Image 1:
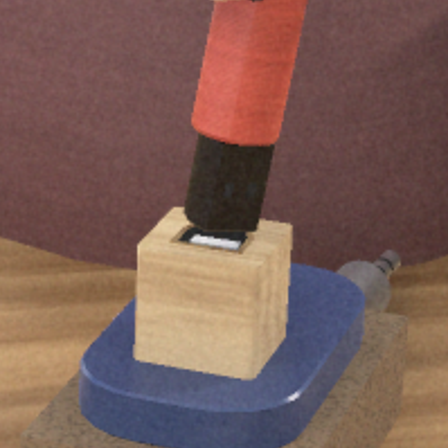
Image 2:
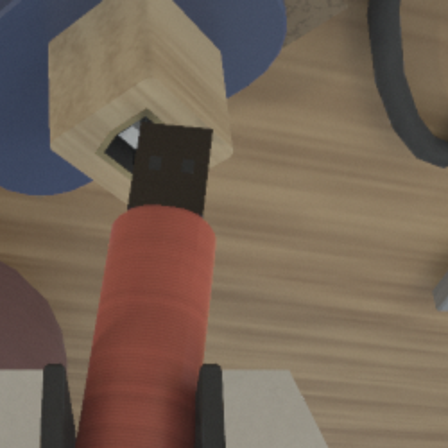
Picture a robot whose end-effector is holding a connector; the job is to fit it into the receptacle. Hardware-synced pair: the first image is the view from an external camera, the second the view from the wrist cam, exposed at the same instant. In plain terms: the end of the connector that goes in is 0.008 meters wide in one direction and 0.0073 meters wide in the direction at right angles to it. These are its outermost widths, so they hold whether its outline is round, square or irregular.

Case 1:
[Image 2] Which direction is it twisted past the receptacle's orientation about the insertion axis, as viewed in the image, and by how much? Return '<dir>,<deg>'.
counterclockwise,51
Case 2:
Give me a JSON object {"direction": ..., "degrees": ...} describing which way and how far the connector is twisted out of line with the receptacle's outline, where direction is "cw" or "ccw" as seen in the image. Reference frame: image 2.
{"direction": "ccw", "degrees": 51}
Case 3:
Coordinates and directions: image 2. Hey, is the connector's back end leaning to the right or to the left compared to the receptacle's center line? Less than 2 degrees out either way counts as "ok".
left
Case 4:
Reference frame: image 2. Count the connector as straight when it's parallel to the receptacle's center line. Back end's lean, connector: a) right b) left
b
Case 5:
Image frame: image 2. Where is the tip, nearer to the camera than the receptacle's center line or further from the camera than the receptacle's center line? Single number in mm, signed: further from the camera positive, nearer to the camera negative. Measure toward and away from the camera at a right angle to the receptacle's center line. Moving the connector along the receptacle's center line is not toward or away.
-4.7
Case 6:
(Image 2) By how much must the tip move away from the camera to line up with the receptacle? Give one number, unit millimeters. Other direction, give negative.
4.7
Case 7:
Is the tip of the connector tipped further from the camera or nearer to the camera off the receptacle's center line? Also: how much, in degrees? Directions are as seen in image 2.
1 degree further
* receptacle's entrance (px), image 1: [215, 235]
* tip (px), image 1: [215, 223]
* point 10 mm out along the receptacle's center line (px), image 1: [219, 164]
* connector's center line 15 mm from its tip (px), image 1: [238, 111]
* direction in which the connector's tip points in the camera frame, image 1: [-0.19, 0.91, 0.36]
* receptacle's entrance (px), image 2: [142, 149]
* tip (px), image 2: [175, 146]
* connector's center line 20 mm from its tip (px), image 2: [155, 296]
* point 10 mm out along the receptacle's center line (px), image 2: [147, 217]
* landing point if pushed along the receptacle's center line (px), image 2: [173, 117]
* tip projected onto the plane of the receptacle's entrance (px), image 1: [214, 253]
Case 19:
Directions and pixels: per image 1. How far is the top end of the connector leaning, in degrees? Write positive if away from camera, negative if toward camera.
+6°
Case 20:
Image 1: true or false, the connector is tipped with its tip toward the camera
true
